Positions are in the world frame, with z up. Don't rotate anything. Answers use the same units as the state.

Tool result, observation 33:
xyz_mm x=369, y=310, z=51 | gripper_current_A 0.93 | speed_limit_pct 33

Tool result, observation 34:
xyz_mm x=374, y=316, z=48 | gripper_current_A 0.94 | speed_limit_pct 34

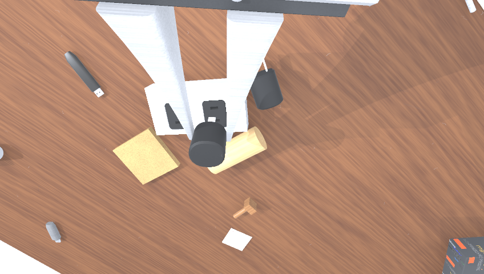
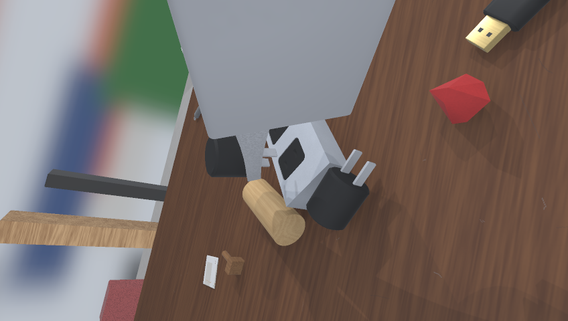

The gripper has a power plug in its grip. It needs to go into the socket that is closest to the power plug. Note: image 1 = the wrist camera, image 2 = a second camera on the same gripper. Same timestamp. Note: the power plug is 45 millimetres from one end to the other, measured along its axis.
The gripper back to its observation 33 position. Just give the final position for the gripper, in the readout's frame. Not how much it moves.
x=369, y=310, z=51
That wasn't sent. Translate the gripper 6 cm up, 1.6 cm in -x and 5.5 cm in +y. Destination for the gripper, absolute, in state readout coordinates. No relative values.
x=358, y=371, z=108
